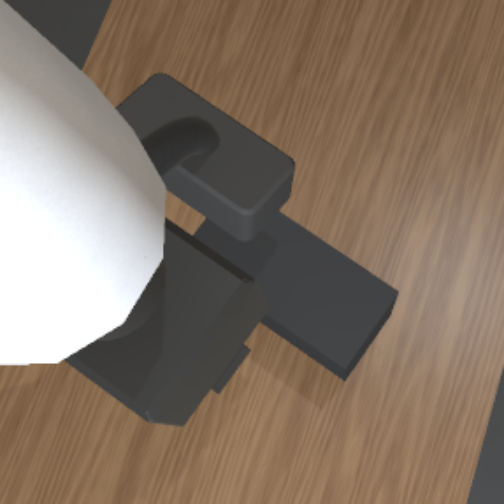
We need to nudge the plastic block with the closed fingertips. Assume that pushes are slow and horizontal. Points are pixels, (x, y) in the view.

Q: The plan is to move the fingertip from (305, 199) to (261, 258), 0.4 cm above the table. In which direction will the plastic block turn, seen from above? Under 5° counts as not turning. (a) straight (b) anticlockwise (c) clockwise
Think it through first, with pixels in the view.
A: In the view, it goes mostly down.
The center of mass is at (292, 286). Projected to the push's height, it's at (296, 297).
The push's line passes left of the center of mass.
Pushing down, left of the center of mass, turns it counterclockwise.
Answer: b
